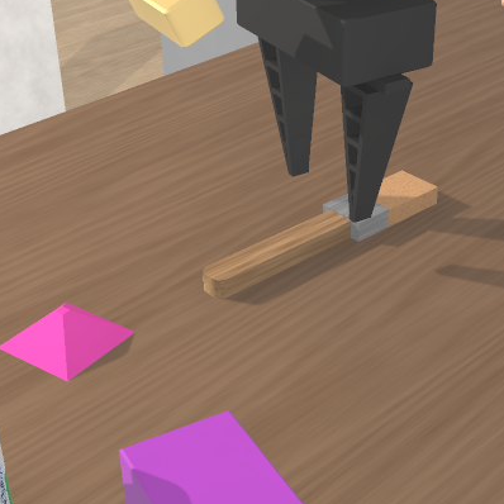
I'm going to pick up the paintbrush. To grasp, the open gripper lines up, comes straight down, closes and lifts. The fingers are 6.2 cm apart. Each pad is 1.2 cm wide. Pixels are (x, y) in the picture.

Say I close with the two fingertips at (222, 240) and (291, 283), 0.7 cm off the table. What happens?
It's held firmly, and lifts cleanly.
